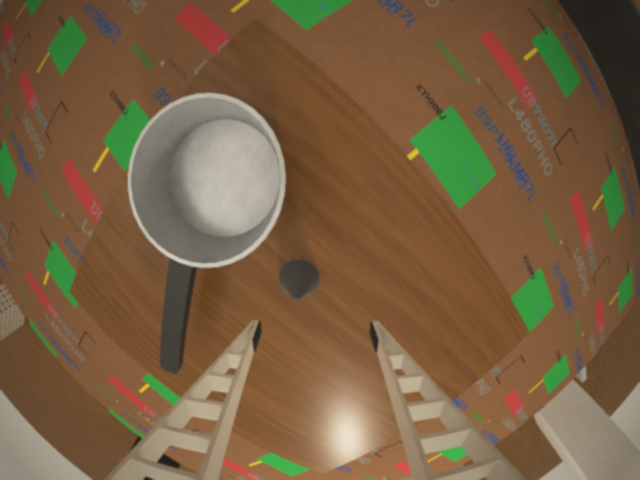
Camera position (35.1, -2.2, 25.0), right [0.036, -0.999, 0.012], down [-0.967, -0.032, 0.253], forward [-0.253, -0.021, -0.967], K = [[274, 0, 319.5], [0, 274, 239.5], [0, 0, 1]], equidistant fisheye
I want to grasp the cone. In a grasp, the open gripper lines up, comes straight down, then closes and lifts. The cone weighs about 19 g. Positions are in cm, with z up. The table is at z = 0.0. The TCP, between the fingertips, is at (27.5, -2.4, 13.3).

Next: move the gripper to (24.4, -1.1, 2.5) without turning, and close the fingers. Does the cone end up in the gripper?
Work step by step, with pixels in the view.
Open fingertips: (270, 290) and (330, 290)
Their height above the table: 2.5 cm
Way in: clear.
The fingers overlap it by 2.1 cm from their tips.
Width at the pads: 1.9 cm
Once gripped, the pads press on it about 20° from head-on.
Weight: about 19 g
Center of mass: (298, 283), 0.2 cm horizontally from the middle of where it's gripped
The pads can hold that.
Answer: Yes
